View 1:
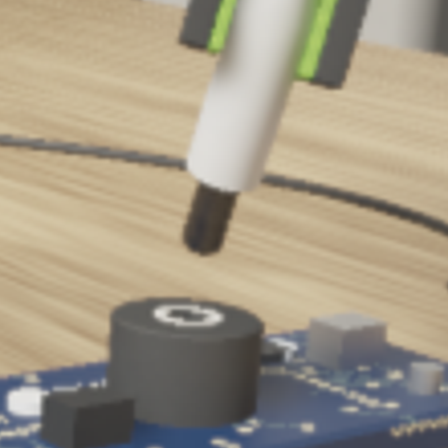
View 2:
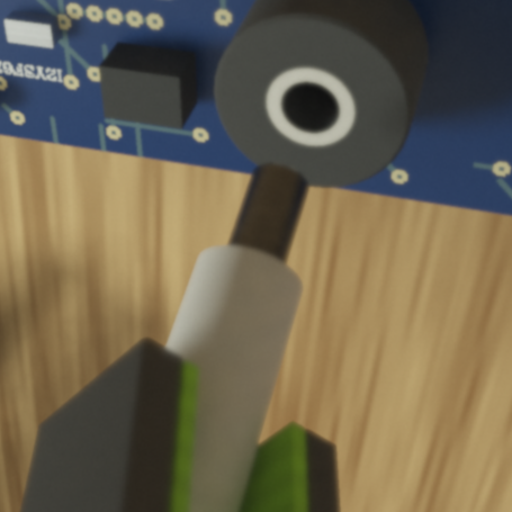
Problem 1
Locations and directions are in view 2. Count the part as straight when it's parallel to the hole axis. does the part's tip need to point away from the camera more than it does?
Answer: yes
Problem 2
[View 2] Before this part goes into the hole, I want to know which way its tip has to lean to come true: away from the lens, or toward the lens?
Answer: Away from the lens
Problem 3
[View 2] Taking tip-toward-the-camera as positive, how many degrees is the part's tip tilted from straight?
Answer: 18.8 degrees
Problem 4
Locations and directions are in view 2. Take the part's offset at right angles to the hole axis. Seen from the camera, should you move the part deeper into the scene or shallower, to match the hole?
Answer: Shallower
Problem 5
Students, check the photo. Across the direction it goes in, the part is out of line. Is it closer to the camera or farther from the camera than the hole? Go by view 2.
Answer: Farther
